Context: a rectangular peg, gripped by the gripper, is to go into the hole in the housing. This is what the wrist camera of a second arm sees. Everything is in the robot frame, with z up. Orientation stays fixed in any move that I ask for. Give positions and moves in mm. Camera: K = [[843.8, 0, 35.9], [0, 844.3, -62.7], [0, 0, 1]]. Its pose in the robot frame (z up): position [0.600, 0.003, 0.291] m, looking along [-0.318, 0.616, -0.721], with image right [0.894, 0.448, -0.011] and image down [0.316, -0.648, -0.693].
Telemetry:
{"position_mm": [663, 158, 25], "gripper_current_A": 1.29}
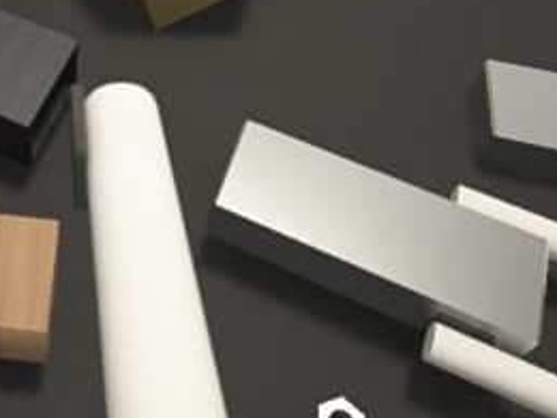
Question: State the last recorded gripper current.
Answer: 1.29 A
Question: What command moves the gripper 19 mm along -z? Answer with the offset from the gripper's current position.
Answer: [0, 0, -19]
